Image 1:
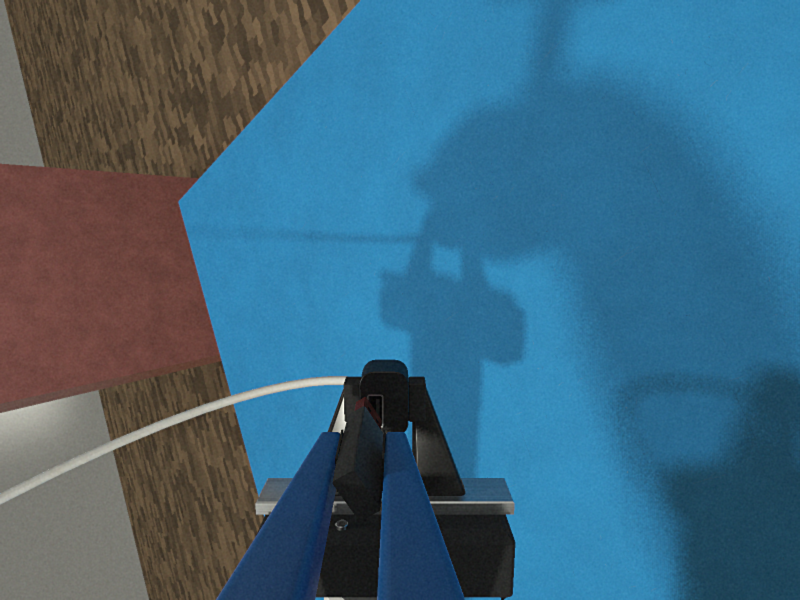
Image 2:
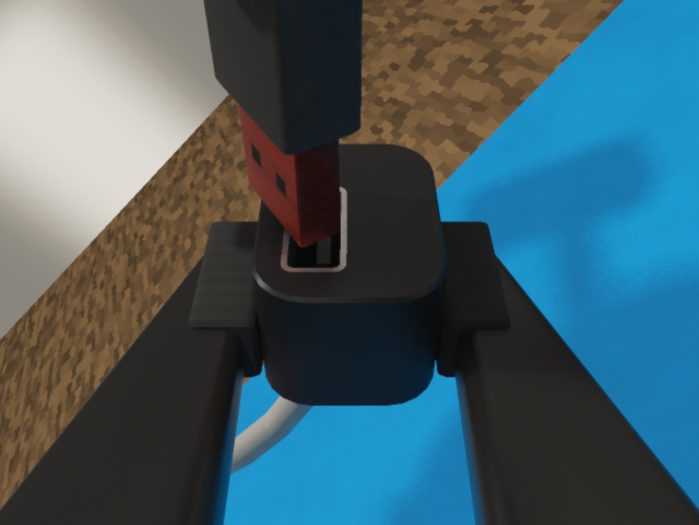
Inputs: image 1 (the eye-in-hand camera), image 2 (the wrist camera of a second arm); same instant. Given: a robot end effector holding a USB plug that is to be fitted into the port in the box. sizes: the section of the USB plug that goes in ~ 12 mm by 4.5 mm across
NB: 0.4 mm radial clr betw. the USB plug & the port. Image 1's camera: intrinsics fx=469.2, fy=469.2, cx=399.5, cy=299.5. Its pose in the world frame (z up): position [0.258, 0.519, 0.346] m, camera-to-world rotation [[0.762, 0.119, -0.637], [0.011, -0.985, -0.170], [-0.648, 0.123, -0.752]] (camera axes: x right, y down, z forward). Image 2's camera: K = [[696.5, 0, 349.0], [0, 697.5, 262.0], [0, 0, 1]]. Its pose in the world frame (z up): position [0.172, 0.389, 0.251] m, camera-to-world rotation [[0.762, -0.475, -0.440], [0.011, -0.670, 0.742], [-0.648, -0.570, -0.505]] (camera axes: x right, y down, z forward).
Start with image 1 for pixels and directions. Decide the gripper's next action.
Swing the USB plug's tail end 3° closer to the camera, pivoting on its leading end. Roll it 31° clockwise, as seen from its tail end. Move the USB plug 2.4 mm right. Then slide it straight in.

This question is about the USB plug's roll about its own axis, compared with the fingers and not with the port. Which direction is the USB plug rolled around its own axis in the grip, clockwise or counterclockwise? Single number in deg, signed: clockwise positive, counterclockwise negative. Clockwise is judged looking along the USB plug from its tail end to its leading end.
-31
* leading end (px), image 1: (369, 411)
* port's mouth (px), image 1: (375, 411)
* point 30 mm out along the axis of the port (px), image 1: (370, 448)
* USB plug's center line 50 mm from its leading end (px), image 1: (357, 490)
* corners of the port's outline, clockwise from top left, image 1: (368, 395), (381, 395), (382, 426), (368, 426)
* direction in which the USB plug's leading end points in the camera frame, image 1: [0.00, -0.22, 0.98]
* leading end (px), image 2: (292, 207)
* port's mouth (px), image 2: (315, 226)
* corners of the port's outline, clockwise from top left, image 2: (294, 189), (341, 189), (340, 268), (286, 268)
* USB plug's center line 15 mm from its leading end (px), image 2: (282, 75)
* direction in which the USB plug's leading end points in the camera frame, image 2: [0.00, 0.71, 0.70]
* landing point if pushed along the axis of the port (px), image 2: (293, 221)
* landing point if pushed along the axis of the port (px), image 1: (369, 409)

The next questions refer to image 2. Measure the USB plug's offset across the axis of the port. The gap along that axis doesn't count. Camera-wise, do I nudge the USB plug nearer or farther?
nearer

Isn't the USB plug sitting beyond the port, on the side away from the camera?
Yes

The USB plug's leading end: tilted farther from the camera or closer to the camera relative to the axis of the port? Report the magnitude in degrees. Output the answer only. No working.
farther, 3°
